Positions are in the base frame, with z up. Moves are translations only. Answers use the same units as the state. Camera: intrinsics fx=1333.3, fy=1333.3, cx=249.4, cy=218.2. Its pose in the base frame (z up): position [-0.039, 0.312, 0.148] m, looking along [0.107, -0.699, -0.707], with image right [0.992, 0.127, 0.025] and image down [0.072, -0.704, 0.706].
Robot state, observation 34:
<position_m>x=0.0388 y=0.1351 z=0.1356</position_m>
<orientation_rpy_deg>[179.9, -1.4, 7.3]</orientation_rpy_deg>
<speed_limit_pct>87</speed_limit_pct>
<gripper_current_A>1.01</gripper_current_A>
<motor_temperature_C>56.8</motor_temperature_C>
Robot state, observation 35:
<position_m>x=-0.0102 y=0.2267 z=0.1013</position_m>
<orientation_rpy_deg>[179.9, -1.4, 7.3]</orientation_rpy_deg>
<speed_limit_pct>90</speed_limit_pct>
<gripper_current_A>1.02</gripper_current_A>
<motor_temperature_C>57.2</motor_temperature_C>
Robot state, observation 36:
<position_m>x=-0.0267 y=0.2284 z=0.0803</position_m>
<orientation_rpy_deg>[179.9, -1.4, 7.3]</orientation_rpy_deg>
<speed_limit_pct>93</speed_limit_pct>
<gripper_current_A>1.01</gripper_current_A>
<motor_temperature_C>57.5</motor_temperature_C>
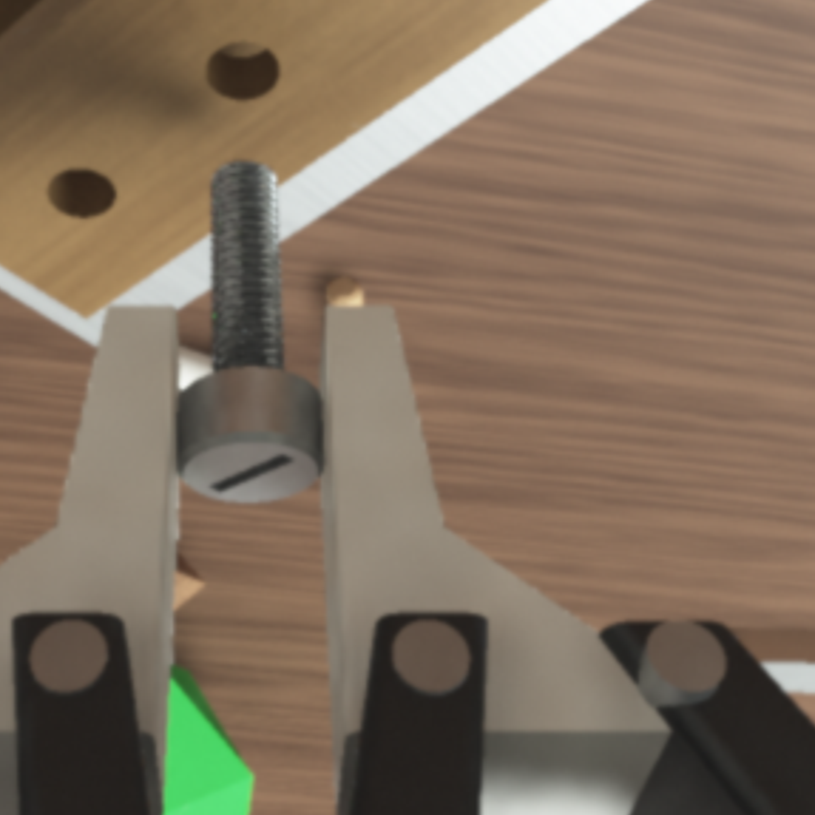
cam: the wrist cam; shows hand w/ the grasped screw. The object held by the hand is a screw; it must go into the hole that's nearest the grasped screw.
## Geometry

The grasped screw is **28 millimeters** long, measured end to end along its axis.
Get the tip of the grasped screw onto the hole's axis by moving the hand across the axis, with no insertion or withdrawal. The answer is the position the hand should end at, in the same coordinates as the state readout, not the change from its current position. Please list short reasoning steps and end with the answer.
Now at x=-0.0267 y=0.2284 z=0.0803
Move by x=-0.0006 y=0.0059 z=0.0000
x: -0.0267 - 0.0006 = -0.0273
y: 0.2284 + 0.0059 = 0.2343
z: 0.0803 + 0.0000 = 0.0803
Answer: x=-0.0273 y=0.2343 z=0.0803
